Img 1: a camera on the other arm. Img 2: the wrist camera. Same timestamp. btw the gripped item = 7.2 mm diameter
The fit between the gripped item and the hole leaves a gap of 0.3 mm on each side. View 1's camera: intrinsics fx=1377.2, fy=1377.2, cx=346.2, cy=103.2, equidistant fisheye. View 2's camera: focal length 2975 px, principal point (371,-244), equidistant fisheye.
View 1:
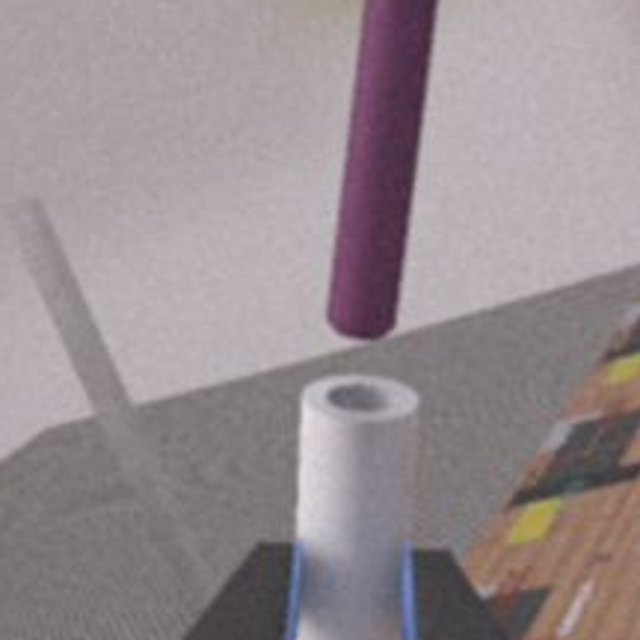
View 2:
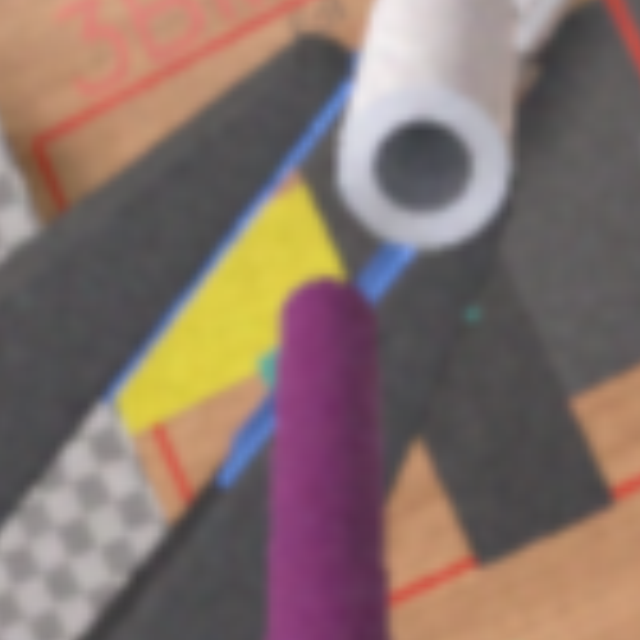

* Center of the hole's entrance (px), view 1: (360,397)
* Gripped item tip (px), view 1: (359,332)
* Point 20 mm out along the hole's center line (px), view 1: (369,223)
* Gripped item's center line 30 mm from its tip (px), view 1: (396,36)
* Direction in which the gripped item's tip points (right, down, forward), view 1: [-0.12, 0.98, 0.16]
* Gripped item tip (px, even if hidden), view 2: (327,316)
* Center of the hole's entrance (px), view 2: (422,167)
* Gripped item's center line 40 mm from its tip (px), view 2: (329,566)
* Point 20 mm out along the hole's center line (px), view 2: (408,259)
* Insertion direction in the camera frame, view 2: [0.07, -0.19, 0.98]
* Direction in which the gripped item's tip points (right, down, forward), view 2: [-0.02, -0.20, 0.98]
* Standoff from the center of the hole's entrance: 11.5 mm
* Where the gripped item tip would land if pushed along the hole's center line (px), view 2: (339,261)
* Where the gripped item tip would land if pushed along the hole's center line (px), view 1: (354,435)

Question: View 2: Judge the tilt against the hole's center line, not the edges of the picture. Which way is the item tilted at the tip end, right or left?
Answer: Left

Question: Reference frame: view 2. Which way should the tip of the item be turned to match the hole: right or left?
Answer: Right

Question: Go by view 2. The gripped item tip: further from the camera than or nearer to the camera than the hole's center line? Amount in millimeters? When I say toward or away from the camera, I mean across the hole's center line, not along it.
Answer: Further, 8.7 mm
